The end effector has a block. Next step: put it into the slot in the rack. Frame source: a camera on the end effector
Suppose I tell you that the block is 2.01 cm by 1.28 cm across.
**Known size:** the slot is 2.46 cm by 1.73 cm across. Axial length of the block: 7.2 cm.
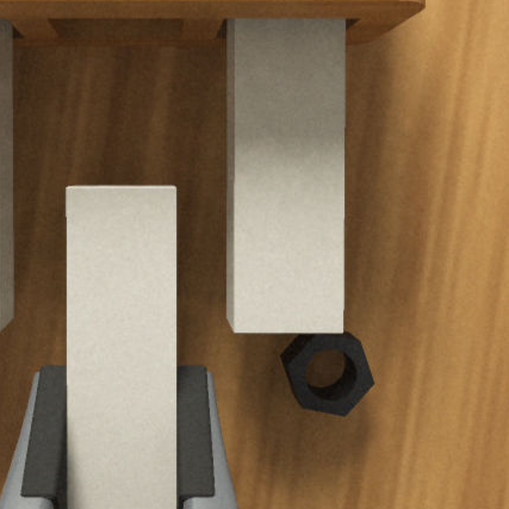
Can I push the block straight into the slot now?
Yes. It's lined up and straight, so guide it straight in.
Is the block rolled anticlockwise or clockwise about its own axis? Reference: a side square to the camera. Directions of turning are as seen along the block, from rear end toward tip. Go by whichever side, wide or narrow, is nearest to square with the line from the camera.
anticlockwise
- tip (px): [123, 185]
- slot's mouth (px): [118, 29]
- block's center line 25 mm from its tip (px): [123, 315]
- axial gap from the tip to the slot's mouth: 30 mm
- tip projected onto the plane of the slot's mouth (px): [122, 29]
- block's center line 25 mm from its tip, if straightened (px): [123, 315]
